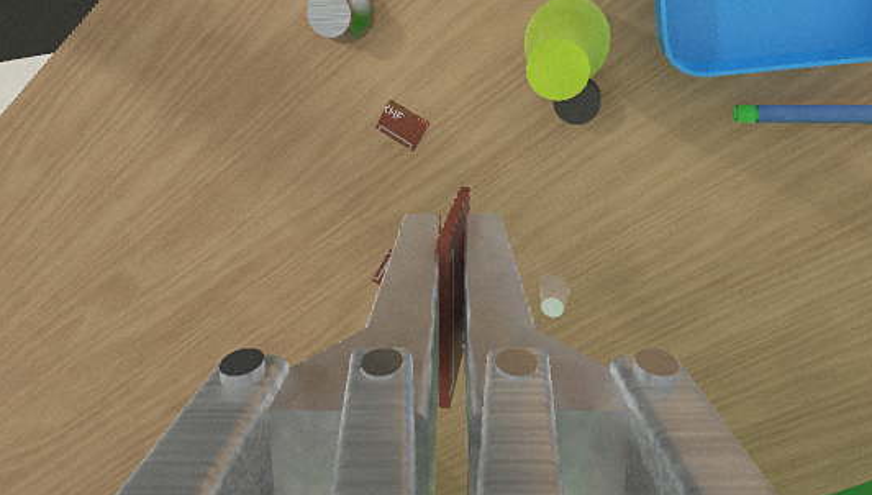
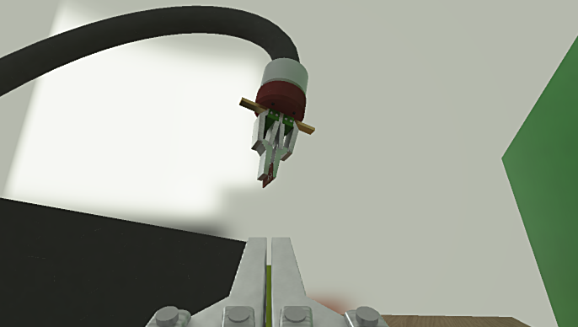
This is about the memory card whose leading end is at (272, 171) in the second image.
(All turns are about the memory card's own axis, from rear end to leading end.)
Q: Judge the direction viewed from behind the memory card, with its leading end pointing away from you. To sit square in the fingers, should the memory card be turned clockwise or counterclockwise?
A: counterclockwise
